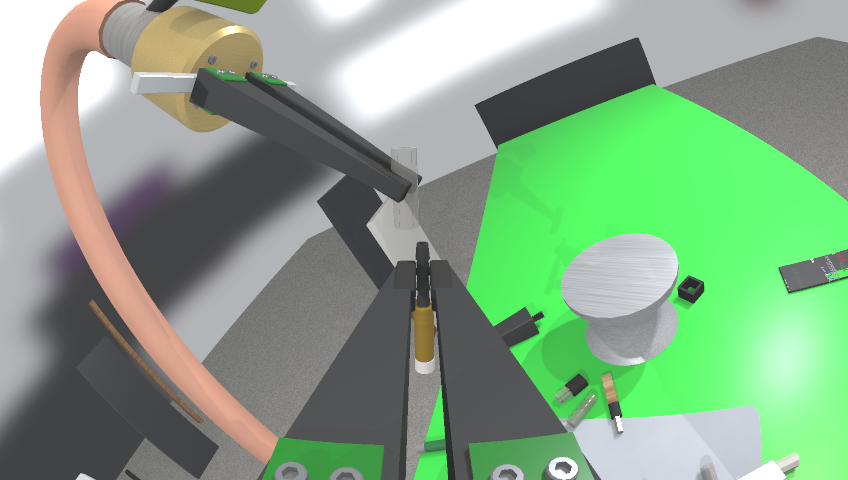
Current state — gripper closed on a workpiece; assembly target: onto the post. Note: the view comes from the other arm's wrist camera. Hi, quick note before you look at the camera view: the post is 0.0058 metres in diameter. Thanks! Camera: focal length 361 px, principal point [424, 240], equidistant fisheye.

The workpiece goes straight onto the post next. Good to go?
No. Move the workpiece 6 mm right and 24 mm closer to the camera. Then push it straight on.
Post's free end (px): [422, 243]
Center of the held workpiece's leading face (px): [406, 226]
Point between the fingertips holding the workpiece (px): [411, 189]
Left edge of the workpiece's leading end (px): [394, 226]
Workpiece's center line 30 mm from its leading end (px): [404, 160]
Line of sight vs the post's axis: 71°
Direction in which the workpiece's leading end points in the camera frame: [0.02, 0.94, 0.33]
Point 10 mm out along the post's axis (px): [421, 218]
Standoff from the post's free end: 0 mm
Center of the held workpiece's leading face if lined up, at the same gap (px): [422, 242]
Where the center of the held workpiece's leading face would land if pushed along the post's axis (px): [406, 226]
